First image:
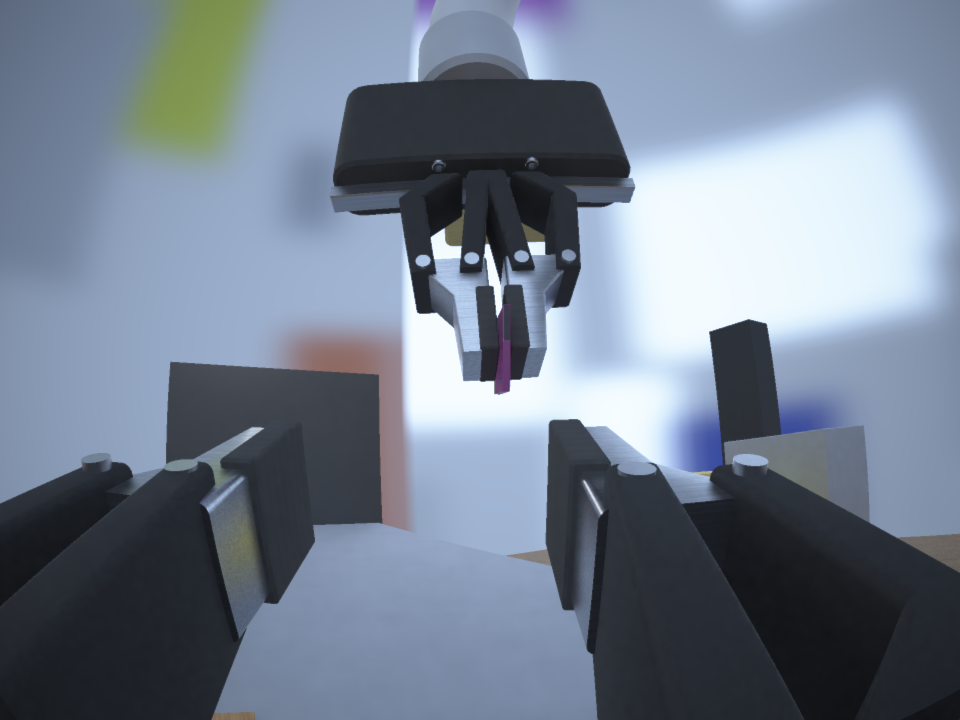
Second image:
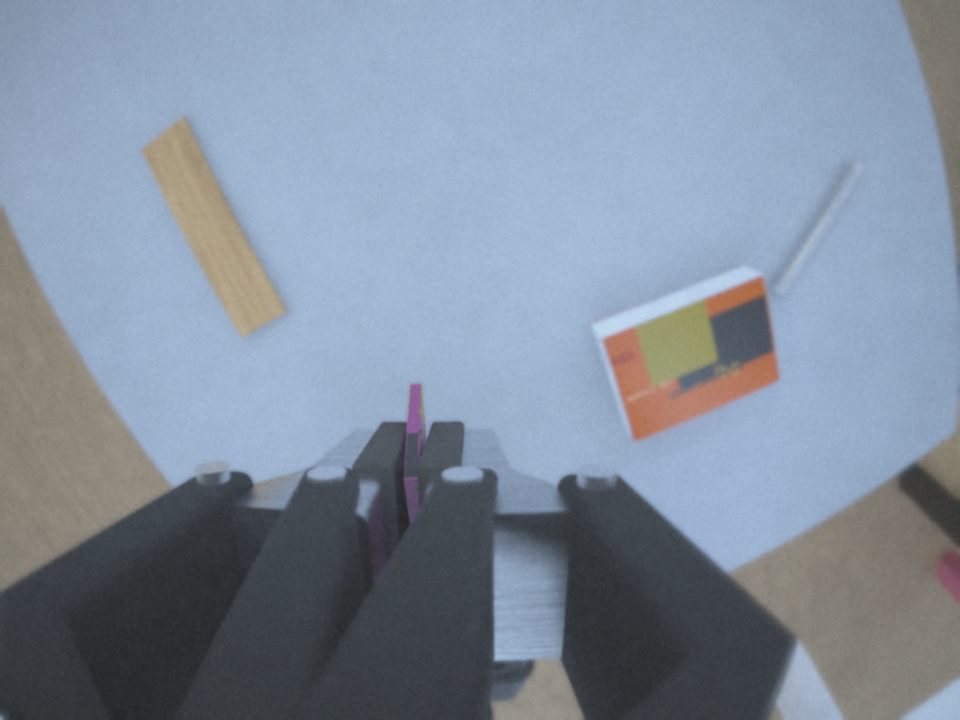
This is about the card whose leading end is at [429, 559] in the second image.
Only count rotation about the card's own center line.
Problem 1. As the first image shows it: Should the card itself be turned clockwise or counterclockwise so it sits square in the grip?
counterclockwise

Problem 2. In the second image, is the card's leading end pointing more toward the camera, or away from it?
away

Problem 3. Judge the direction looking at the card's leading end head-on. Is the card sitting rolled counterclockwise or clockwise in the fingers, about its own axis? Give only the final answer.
clockwise

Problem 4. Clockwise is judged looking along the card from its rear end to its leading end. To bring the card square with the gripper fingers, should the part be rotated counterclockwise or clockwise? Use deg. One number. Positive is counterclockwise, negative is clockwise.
-4

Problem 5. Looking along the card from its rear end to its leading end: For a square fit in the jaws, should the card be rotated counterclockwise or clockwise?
clockwise
